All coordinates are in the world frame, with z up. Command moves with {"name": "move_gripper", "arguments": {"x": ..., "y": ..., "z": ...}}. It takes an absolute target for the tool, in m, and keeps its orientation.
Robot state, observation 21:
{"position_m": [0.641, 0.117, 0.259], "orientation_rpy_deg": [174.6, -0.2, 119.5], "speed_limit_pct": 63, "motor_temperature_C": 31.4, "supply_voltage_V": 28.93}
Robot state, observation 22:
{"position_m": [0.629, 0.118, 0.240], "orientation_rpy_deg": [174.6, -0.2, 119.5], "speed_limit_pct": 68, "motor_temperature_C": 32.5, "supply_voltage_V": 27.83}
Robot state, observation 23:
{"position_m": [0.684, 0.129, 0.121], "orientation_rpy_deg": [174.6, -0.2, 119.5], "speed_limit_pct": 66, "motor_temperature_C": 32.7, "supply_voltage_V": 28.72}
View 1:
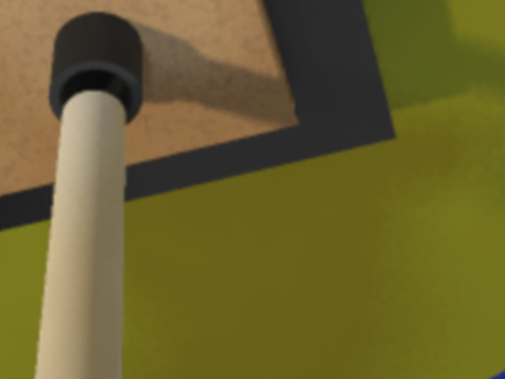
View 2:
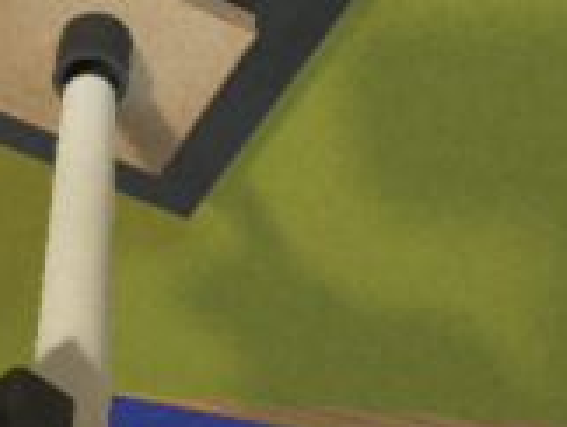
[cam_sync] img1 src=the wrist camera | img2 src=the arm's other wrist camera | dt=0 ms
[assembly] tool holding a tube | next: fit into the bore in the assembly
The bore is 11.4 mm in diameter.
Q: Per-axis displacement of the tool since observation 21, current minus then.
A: [0.043, 0.012, -0.138]
